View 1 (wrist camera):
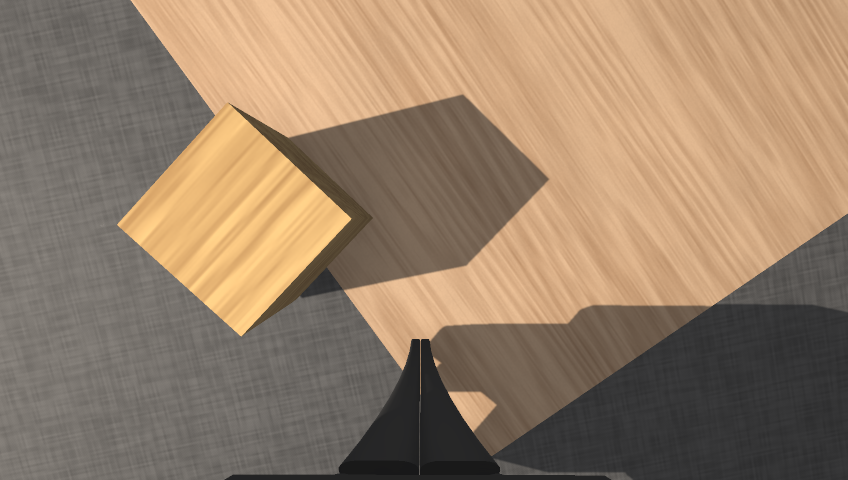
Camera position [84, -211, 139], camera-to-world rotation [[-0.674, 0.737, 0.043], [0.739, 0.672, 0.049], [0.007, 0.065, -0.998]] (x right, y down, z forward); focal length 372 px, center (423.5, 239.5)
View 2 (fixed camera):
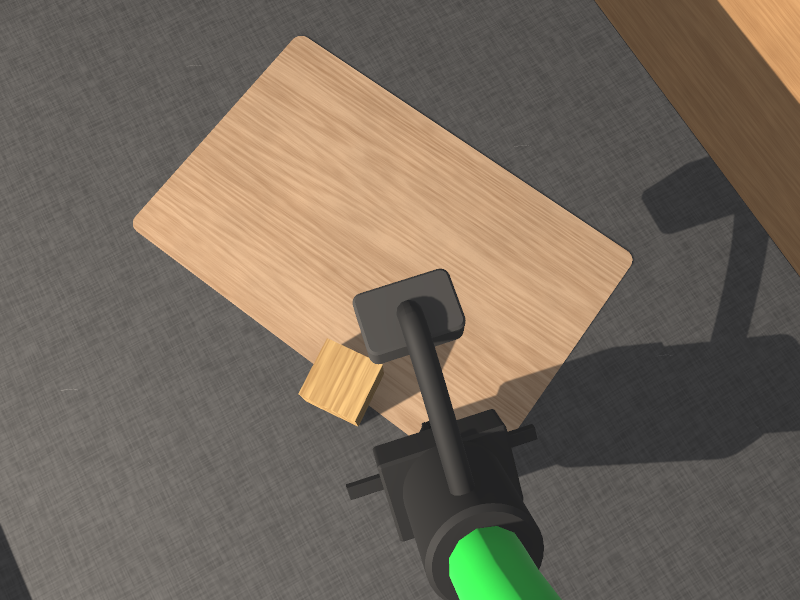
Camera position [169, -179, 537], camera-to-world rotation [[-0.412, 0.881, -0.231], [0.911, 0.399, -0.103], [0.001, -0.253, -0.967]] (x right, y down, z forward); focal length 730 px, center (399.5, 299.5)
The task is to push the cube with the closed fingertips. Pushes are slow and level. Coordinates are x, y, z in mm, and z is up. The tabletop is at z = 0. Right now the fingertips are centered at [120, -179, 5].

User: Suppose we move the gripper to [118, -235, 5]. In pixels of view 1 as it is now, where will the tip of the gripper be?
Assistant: [309, 240]

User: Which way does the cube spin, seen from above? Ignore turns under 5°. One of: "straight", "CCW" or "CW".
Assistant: straight
